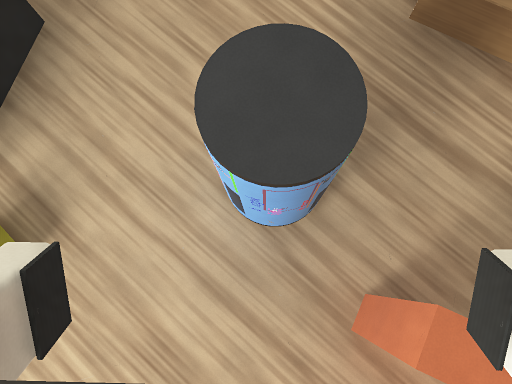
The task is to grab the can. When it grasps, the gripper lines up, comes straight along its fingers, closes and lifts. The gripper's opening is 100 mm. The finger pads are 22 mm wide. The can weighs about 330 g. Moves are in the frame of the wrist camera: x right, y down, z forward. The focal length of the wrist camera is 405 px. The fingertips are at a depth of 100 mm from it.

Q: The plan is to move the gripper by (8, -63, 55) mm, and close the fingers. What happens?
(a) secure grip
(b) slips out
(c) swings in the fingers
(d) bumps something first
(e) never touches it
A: a

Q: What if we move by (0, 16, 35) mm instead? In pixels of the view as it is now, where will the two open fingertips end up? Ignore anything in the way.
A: (114, 307) and (416, 313)

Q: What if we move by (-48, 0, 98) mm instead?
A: (61, 238) and (265, 241)
